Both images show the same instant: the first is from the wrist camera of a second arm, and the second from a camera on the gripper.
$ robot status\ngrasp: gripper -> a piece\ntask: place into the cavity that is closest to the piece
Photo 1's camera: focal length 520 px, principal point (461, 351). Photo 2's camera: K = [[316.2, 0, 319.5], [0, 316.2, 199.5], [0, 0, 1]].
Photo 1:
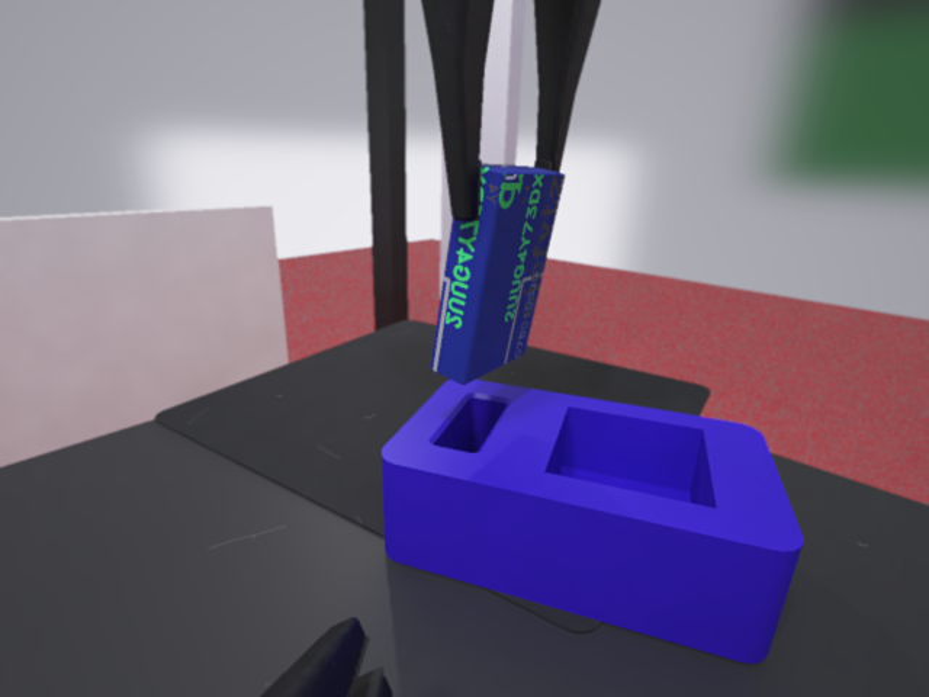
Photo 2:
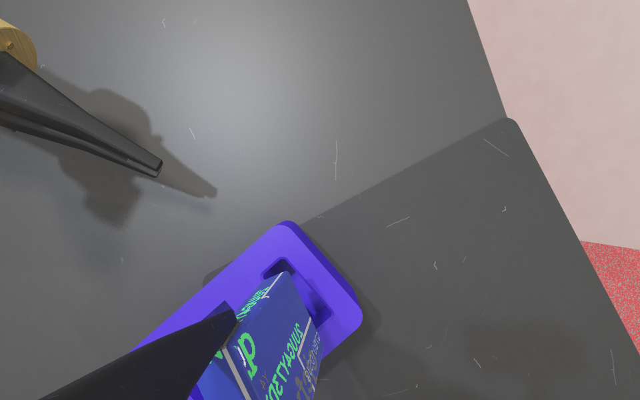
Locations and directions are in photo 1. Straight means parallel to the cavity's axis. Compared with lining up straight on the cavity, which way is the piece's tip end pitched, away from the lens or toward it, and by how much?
Away from the lens, 4°
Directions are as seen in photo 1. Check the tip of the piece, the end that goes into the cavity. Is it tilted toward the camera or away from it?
Away from it
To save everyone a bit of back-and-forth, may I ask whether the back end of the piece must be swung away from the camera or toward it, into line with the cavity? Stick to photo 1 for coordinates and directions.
Away
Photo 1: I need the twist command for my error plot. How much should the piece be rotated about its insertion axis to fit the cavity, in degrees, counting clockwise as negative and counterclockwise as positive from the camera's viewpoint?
16°
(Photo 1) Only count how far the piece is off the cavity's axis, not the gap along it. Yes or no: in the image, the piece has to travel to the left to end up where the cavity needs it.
Yes
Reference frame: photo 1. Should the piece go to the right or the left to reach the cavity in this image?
The left
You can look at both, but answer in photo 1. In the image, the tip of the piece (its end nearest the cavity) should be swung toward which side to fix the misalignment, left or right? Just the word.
right
